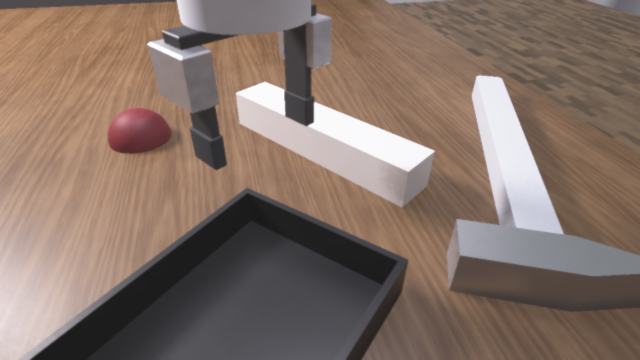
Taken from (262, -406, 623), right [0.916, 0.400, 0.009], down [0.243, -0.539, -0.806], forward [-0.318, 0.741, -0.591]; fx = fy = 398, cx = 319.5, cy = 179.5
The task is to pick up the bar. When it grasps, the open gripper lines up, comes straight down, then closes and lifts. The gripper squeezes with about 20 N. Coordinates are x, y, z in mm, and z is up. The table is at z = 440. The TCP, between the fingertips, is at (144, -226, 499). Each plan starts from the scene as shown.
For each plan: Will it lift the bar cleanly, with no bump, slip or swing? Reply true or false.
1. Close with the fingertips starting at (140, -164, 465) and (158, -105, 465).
true
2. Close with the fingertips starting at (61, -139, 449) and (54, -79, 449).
false
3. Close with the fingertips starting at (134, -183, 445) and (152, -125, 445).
false
